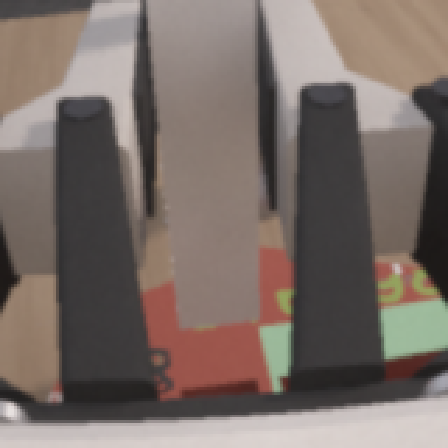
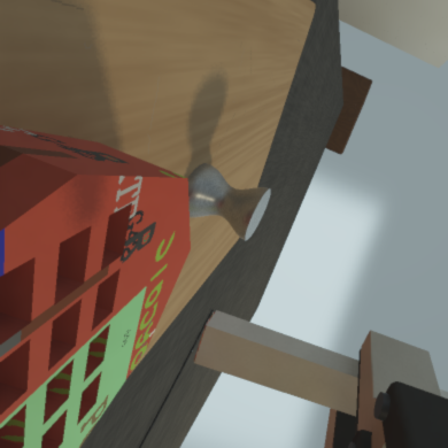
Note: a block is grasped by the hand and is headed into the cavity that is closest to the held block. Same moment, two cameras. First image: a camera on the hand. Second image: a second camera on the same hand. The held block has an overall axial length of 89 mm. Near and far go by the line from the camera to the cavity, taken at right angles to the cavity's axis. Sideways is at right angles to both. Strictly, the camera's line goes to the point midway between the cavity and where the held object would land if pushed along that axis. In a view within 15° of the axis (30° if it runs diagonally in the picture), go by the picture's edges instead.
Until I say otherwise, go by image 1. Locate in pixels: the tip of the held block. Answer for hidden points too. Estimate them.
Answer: (218, 315)
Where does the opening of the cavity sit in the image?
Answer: (220, 397)
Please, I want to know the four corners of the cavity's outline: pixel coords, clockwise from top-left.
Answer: (180, 389), (256, 379), (262, 405), (183, 415)
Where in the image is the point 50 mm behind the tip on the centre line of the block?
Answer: (205, 106)
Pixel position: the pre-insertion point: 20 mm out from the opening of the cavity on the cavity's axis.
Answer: (216, 342)
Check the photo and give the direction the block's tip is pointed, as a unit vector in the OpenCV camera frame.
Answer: [0.02, 0.85, 0.52]
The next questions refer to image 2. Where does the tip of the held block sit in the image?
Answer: (204, 336)
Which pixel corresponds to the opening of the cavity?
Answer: (105, 299)
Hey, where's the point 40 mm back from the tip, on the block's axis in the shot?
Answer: (331, 379)
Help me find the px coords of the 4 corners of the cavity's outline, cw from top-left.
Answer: (98, 285), (120, 268), (112, 311), (91, 331)
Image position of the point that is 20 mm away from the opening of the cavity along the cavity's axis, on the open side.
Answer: (175, 323)
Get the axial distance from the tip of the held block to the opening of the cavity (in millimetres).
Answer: 29 mm
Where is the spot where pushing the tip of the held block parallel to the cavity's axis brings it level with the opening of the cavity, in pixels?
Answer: (104, 302)
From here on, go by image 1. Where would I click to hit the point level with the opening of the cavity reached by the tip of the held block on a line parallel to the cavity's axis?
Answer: (223, 398)
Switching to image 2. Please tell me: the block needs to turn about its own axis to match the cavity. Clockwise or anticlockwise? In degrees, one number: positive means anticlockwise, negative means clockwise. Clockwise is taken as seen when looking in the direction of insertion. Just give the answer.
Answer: 0
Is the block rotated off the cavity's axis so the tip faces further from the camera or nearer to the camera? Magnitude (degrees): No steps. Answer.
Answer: 0°
